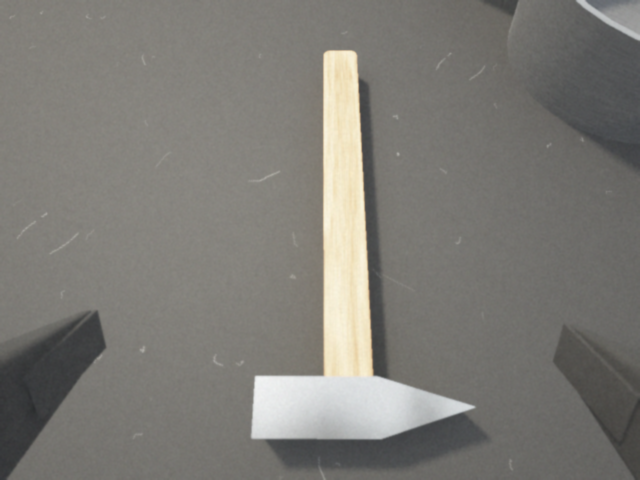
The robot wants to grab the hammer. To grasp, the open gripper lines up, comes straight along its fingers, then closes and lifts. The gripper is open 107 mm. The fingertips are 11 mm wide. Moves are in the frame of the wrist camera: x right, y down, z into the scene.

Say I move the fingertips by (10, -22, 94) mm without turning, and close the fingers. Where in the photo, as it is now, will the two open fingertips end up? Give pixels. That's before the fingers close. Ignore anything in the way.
(233, 238) and (454, 243)

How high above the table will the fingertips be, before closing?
10 mm

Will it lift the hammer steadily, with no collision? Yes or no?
Yes
